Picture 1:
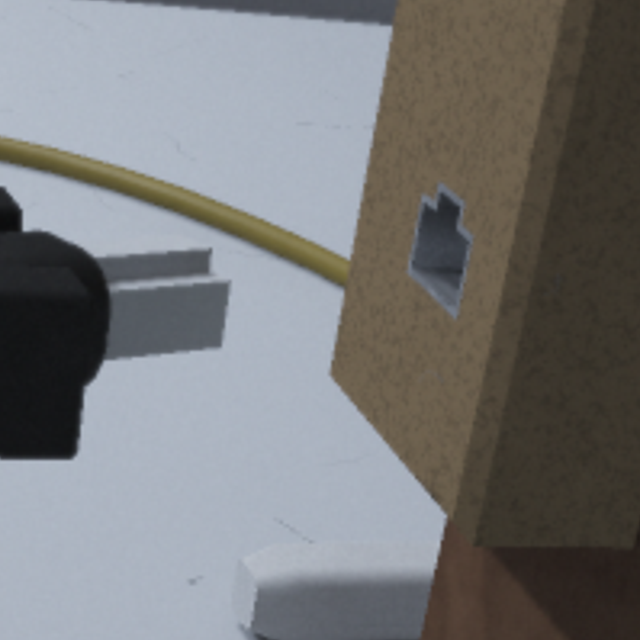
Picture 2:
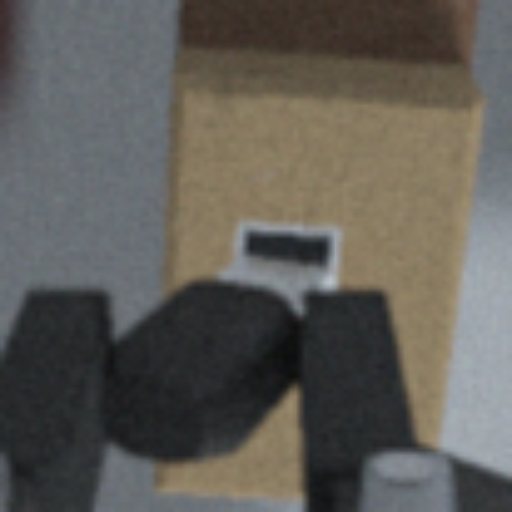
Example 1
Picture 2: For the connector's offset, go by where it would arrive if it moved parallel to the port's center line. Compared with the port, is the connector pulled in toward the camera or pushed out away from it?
Pulled in
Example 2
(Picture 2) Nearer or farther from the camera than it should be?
nearer
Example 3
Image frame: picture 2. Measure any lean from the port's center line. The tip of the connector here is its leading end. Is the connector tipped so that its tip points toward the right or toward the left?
Its tip points toward the right.
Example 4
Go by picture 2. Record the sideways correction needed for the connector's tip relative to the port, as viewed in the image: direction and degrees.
Left, 21.5°
